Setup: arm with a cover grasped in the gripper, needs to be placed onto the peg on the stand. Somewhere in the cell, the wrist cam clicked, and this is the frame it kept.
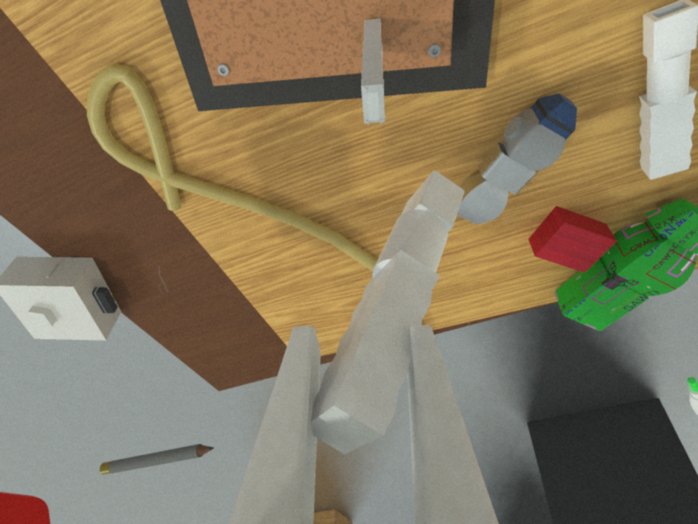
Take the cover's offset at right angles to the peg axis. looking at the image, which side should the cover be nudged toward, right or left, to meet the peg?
left
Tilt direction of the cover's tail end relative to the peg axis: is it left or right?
left
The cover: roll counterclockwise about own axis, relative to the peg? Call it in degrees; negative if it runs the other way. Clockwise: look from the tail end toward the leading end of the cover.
-33
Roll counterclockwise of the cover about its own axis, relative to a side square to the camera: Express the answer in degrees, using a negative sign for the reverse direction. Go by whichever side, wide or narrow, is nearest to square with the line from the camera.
-17
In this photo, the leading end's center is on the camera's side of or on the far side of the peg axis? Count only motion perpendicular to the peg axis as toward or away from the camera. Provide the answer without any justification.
far side
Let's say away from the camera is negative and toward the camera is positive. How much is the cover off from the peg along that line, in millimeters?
-26 mm
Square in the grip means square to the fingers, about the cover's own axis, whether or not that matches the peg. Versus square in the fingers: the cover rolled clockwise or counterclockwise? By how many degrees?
29° clockwise
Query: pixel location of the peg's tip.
(373, 106)
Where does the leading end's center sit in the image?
(434, 196)
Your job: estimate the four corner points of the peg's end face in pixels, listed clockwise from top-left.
(362, 89), (382, 87), (384, 123), (365, 124)
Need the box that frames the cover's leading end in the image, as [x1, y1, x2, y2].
[406, 169, 465, 222]
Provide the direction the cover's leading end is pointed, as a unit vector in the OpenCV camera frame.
[0.35, -0.67, 0.65]
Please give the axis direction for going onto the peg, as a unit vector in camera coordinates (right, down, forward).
[0.03, -0.69, 0.73]
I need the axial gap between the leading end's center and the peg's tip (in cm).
0.3
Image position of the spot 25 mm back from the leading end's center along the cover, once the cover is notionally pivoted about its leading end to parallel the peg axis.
(445, 260)
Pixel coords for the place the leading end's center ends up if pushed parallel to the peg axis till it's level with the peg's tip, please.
(434, 191)
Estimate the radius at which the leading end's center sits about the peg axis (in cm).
2.9
